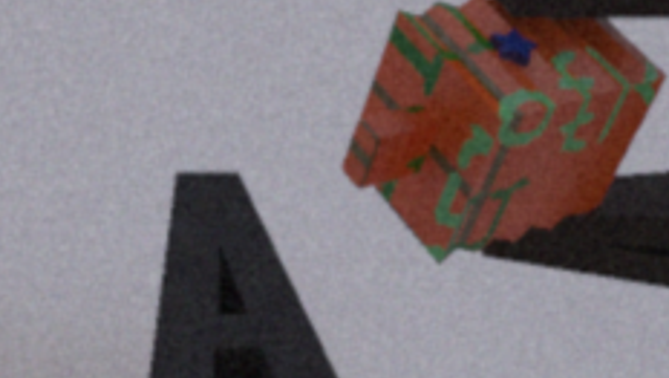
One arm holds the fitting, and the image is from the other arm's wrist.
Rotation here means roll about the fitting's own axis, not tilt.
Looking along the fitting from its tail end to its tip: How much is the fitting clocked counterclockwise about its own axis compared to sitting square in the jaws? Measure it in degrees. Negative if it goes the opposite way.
19
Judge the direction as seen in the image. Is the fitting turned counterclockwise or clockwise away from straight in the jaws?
Clockwise
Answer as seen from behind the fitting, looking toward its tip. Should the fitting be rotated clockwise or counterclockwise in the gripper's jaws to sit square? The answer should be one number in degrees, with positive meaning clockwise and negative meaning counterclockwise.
19
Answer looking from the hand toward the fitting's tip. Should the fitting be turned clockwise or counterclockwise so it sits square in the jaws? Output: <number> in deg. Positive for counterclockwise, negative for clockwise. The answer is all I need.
-19
